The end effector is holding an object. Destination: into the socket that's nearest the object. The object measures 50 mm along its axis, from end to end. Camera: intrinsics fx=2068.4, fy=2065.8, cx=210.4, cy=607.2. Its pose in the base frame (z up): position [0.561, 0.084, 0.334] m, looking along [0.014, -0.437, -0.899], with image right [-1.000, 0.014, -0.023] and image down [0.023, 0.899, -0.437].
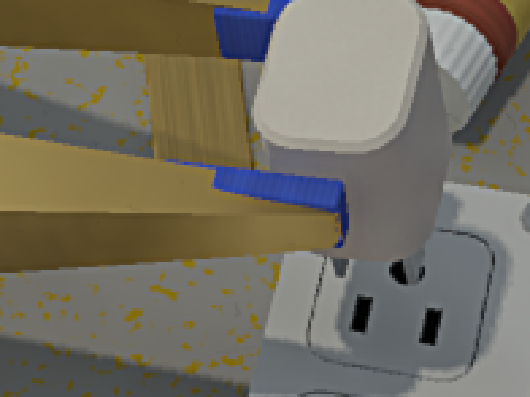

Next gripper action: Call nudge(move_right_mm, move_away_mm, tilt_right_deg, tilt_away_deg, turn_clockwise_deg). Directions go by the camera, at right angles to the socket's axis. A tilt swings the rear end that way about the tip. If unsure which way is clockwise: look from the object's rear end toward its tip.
nudge(3.5, 2.4, 11, 5, -2)
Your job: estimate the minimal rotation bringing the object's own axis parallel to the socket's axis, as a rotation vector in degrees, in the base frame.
[4, -11, 0]
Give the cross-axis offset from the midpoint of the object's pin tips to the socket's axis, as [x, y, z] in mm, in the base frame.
[-3.8, -1.9, 0.0]
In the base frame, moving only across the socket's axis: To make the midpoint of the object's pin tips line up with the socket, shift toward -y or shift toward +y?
-y
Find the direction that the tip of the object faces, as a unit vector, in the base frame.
[-0.20, -0.07, -0.98]
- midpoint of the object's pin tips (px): [386, 240]
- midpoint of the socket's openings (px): [401, 297]
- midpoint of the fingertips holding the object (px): [368, 126]
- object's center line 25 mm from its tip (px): [365, 159]
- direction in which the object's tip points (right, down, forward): [0.22, 0.36, 0.91]
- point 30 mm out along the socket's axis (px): [412, 195]
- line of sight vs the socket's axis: 35°
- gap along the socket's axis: 20.0 mm
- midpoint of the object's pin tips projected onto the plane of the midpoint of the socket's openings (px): [380, 306]
